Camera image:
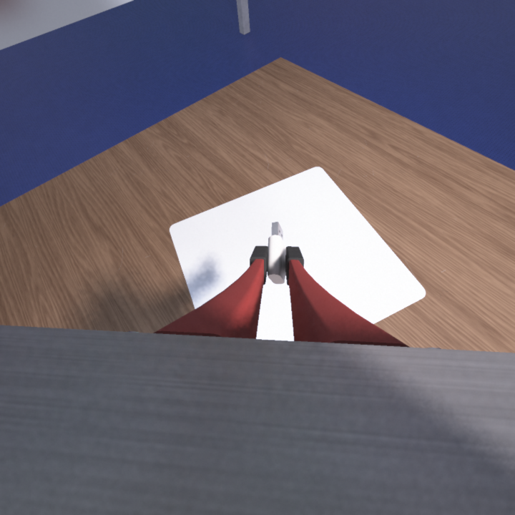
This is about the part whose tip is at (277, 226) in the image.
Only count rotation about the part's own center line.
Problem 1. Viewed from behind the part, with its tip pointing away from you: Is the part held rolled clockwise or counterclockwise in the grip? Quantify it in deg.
18 degrees counterclockwise
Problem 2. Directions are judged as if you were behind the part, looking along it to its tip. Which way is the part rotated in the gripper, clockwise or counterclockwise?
Counterclockwise
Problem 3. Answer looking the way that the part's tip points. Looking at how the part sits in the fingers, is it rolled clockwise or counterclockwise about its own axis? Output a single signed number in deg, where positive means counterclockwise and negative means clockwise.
18
